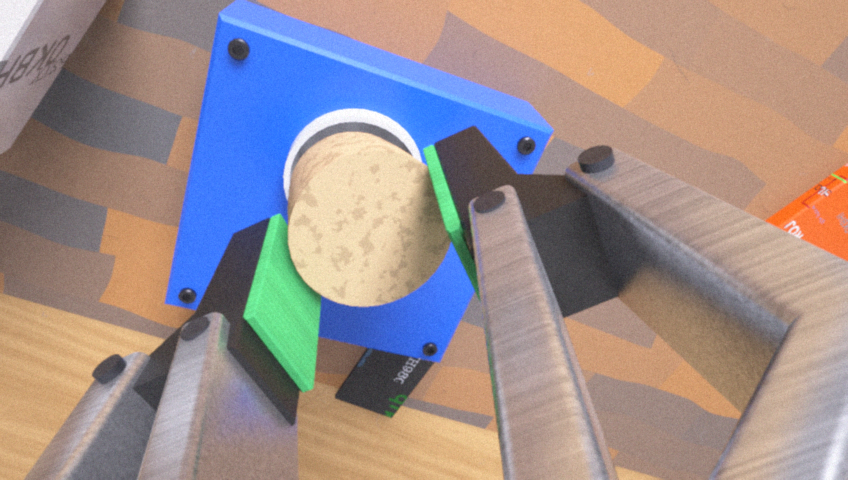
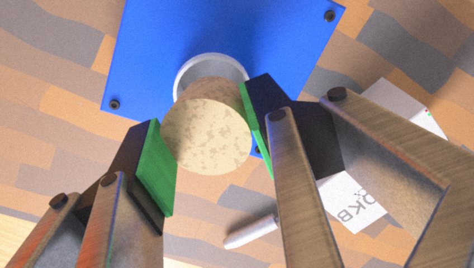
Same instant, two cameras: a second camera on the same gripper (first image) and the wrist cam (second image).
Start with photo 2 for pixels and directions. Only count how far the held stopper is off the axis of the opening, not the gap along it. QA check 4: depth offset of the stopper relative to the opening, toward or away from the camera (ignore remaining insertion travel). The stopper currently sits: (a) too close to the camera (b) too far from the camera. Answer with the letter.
b
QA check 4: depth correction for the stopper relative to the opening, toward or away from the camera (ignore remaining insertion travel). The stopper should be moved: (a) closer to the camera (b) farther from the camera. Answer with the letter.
a
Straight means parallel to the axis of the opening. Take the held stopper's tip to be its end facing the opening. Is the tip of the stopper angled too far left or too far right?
Too far right
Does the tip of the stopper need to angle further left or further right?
Further left
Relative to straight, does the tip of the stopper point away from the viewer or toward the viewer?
toward
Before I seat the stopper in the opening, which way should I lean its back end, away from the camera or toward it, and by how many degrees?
Toward the camera, by 4 degrees.
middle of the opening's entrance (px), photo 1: (355, 184)
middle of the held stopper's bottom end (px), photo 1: (351, 192)
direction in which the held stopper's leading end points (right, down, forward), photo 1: [-0.30, -0.41, 0.86]
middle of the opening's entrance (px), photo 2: (213, 95)
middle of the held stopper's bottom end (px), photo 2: (215, 107)
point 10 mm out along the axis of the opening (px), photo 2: (214, 105)
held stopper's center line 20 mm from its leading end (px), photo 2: (206, 135)
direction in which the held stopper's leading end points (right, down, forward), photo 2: [0.10, -0.56, 0.82]
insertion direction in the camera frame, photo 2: [-0.10, -0.50, 0.86]
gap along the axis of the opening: 8.7 mm
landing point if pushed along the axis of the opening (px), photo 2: (214, 99)
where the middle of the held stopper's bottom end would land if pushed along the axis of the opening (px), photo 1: (351, 177)
